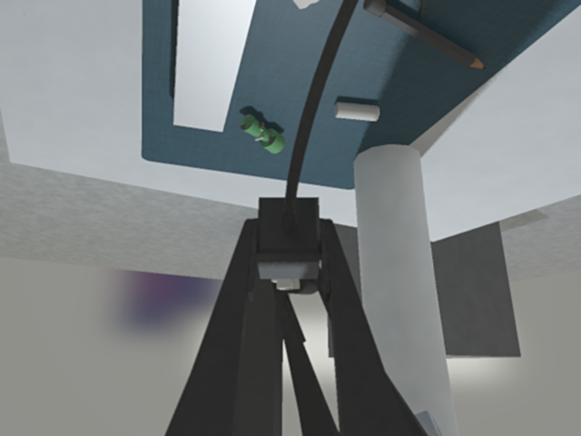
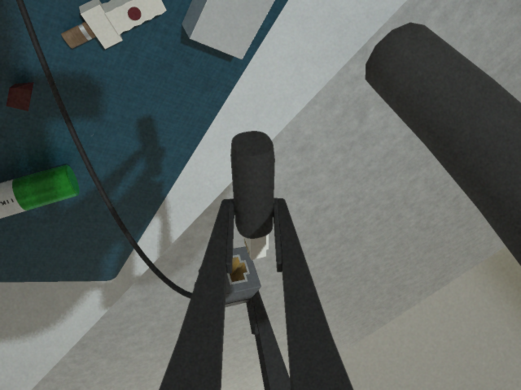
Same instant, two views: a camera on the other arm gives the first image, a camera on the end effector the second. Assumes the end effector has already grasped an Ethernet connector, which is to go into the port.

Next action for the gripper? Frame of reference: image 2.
Tilt the Ethernet connector's rear end 19° right and 12° down in the image, pivoting on its leading end. Twist it 3° counterclockwise, as seen from its rear end. Shift the Ethernet connector 2.3 mm left and 0.7 mm down in the image. Then push it straight in.
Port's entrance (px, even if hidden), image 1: [288, 252]
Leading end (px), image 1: [283, 274]
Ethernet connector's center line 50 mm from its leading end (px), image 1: [307, 280]
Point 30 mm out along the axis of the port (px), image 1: [289, 281]
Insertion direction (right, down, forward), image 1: [0.00, -0.49, -0.87]
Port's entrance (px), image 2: [234, 269]
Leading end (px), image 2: [254, 248]
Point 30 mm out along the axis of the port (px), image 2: [255, 240]
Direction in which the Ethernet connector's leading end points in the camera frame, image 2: [0.00, 0.73, 0.68]
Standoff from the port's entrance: 21.7 mm
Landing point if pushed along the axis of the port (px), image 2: [239, 268]
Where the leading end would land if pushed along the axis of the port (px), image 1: [282, 253]
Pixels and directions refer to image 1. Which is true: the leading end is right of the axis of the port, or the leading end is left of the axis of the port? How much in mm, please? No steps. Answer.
Left, 2.4 mm
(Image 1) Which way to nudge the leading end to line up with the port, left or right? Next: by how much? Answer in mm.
Right, 2.4 mm
